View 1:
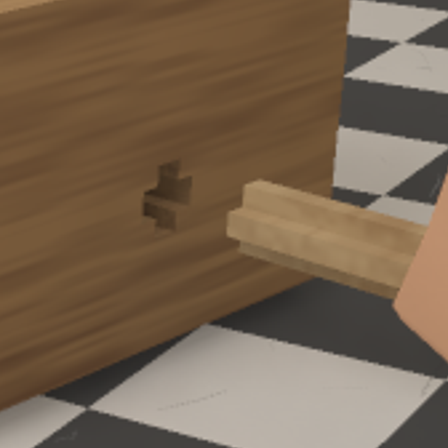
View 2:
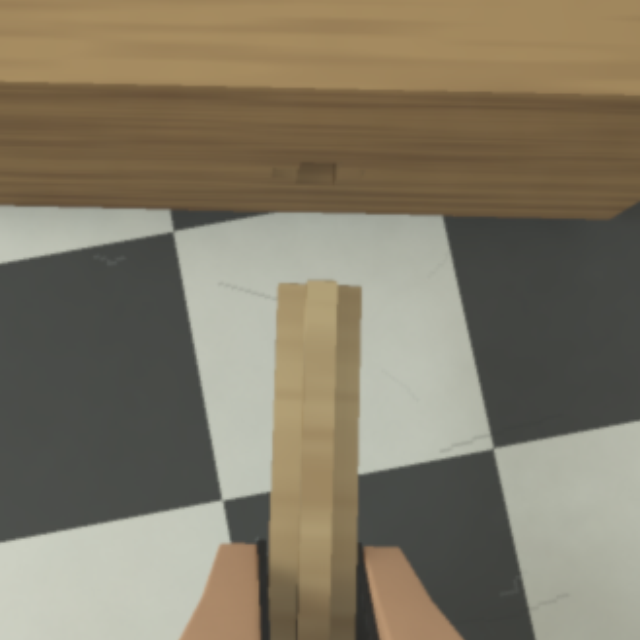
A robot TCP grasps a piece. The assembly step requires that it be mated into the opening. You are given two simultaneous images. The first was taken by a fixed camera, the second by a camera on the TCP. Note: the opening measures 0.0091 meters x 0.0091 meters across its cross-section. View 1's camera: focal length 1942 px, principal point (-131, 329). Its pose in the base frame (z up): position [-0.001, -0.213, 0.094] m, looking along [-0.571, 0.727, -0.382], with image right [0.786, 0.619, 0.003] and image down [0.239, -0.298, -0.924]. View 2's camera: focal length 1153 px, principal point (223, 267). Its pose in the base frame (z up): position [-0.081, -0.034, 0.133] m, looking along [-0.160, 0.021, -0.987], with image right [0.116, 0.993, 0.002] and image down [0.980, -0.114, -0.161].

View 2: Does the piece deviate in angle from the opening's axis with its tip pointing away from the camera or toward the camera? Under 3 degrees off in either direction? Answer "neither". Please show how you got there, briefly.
If it were straight, the piece would be seen about 82° from end-on
It's seen about 81° from end-on
Its tail end leans 82 - 81 = 1° toward the camera, so its tip points away from the camera
Final answer: neither
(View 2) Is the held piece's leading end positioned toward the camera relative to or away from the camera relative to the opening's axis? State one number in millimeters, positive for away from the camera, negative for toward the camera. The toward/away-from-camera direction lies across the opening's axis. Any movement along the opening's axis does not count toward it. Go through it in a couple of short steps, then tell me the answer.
View 2: tip at (319, 286), opening at (317, 174)
View 1: tip at (248, 215), opening at (167, 199)
Let g be the gap along the axis, d the offset away from view 2's camera, and s the offset to the right in view 2
s ≈ 0.3 mm
In view 2 it looks 10.8 mm out along the axis: 0.97 g + 0.24 d = 10.8
In view 1 it looks -0.8 mm across the axis (down is positive): 0.89 d - 0.46 s = -0.8
Solving: g = 11.3 mm, d = -0.7 mm
Final answer: -0.7
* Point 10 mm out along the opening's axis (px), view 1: (236, 219)
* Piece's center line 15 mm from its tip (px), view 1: (360, 248)
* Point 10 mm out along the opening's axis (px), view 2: (316, 273)
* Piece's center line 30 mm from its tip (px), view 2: (310, 605)
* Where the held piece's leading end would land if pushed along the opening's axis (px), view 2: (320, 172)
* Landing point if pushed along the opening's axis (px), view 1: (168, 192)
